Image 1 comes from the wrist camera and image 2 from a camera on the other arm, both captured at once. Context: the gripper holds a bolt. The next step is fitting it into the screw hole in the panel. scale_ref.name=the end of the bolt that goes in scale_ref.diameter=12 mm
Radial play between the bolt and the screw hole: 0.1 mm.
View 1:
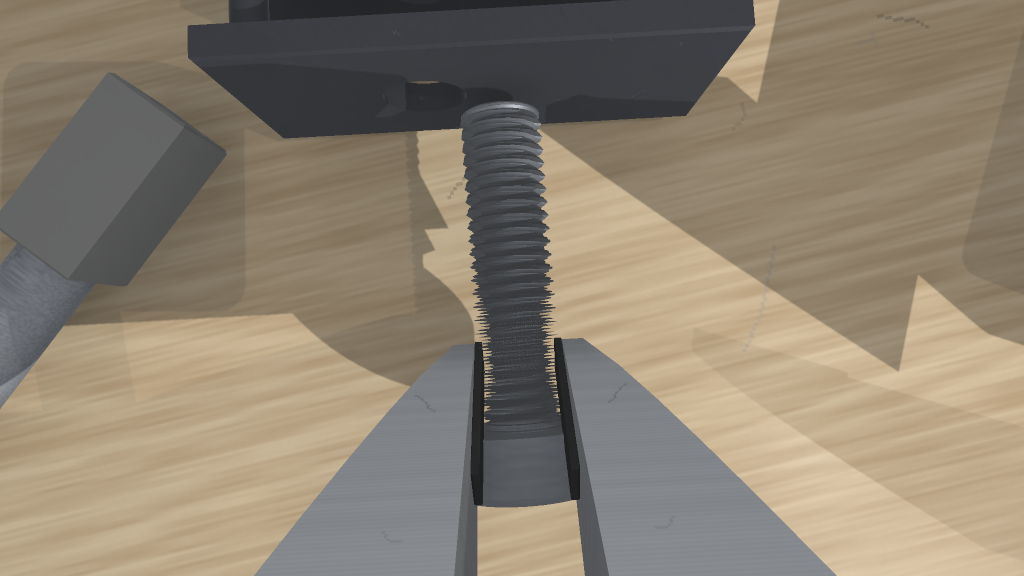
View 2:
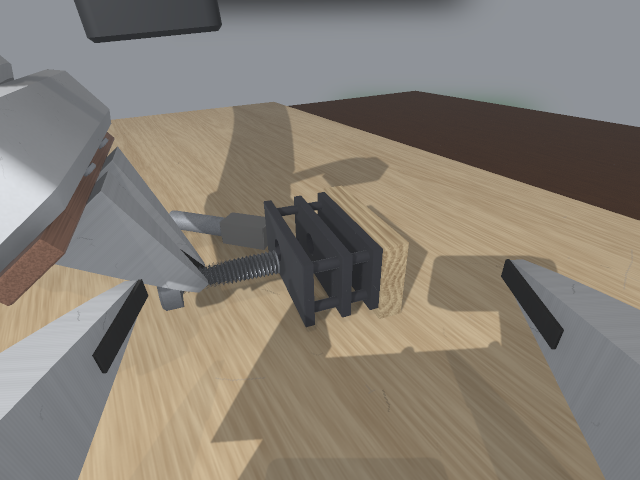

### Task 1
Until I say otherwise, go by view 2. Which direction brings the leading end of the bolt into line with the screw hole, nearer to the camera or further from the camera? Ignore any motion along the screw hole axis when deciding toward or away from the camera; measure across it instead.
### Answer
further
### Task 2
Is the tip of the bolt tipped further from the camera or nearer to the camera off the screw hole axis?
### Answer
further
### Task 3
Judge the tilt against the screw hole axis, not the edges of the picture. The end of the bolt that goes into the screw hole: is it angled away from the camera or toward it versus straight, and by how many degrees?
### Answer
Away from the camera, 2°
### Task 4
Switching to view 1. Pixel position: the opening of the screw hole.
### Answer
[425, 97]
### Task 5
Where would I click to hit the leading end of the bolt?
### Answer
[499, 114]
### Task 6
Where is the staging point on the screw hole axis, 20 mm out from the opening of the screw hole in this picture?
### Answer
[431, 231]
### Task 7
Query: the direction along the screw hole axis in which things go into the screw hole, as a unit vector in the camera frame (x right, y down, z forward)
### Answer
[-0.05, -1.00, 0.07]
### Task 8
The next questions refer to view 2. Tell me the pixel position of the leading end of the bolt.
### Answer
[276, 261]
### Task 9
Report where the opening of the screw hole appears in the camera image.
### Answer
[278, 250]
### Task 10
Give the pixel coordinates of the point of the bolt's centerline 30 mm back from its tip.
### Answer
[214, 274]
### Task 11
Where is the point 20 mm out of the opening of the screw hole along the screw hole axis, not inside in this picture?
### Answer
[239, 258]
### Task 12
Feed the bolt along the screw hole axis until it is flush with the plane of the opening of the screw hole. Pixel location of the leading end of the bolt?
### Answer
[283, 260]
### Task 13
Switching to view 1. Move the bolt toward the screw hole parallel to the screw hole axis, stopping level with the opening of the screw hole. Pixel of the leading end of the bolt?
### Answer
[498, 92]
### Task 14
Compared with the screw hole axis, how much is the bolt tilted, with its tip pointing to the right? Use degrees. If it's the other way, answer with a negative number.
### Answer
-1
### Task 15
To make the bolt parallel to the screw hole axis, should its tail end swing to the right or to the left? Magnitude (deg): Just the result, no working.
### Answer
left, 1°
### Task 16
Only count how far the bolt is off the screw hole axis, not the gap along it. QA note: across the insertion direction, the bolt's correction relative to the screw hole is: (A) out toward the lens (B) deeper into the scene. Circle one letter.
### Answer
B
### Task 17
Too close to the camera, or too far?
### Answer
Too close.
